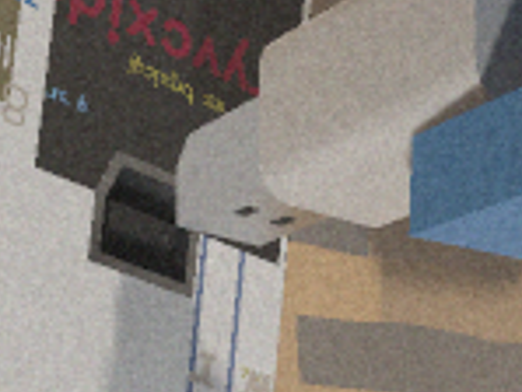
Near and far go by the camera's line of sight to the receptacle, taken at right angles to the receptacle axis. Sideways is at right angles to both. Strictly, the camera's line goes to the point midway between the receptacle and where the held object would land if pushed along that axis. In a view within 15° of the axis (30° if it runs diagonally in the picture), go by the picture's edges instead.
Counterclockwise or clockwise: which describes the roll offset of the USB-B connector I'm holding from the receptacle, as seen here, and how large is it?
Counterclockwise, 7.5°.
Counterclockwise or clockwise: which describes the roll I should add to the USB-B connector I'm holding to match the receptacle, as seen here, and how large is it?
Clockwise, 7.5°.
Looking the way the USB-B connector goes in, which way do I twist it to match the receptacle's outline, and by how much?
Clockwise, 7.5°
